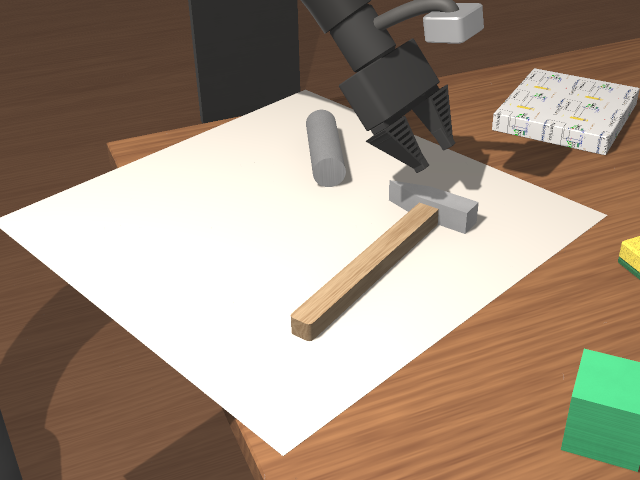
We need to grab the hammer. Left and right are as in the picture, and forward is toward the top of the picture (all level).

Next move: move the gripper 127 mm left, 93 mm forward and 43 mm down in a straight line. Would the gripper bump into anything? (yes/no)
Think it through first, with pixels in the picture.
Path of the gripper's tip: (436, 157) to (309, 153)
Height above the table: 68 mm to 25 mm
After 133 mm, a finger hits the steel rod at (338, 147).
Answer: yes
